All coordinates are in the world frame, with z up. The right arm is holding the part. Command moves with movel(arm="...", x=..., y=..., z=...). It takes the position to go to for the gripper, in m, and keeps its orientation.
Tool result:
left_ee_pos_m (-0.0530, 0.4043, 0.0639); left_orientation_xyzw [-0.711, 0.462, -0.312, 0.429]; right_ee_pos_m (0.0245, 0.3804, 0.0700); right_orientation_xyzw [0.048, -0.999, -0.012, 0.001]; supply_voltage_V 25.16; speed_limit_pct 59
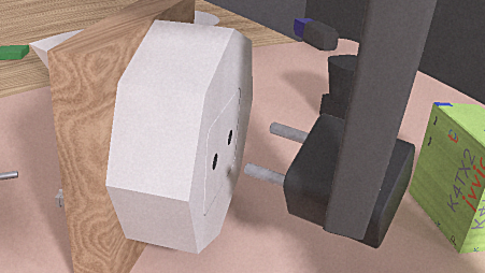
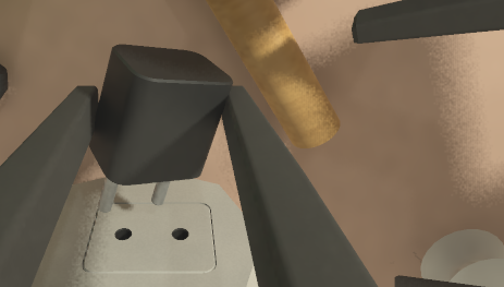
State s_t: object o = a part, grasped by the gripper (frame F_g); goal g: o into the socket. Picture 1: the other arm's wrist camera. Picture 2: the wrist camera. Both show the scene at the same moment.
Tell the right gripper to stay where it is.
movel(arm="right", x=0.0245, y=0.3804, z=0.0700)
